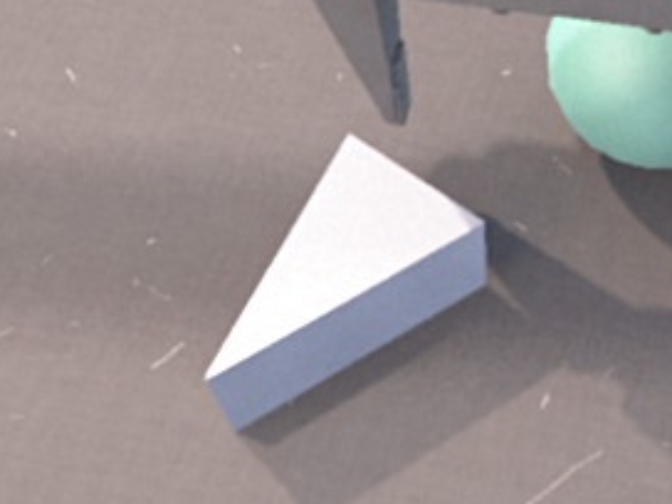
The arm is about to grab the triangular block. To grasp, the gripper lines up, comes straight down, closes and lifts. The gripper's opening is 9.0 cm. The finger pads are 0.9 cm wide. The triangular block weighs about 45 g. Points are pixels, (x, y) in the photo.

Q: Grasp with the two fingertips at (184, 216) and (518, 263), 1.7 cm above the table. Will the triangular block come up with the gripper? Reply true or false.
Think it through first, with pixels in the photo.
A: Way in: clear.
The fingers overlap it by 1.4 cm from their tips.
Width at the pads: 4.4 cm
Once gripped, the pads press on it head-on.
Weight: about 45 g
Center of mass: (358, 270), 1.3 cm horizontally from the middle of where it's gripped
The pads can hold that.
Answer: true
